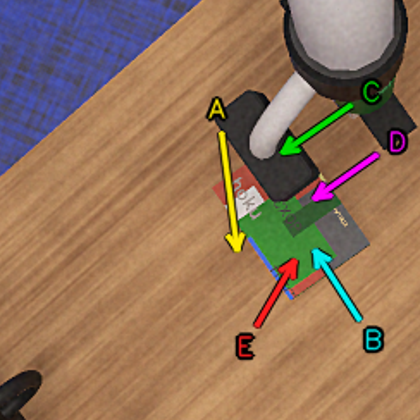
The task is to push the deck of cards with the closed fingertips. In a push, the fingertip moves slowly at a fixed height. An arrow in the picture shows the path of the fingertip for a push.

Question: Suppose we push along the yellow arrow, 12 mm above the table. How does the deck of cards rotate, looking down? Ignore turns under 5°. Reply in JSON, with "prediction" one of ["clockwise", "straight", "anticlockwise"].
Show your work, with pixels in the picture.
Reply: The push goes from [221, 133] to [237, 249].
In the picture, it goes mostly down.
The center of mass is at [291, 216].
The push's line passes left of the center of mass.
Pushing down, left of the center of mass, turns it counterclockwise.
Answer: {"prediction": "anticlockwise"}
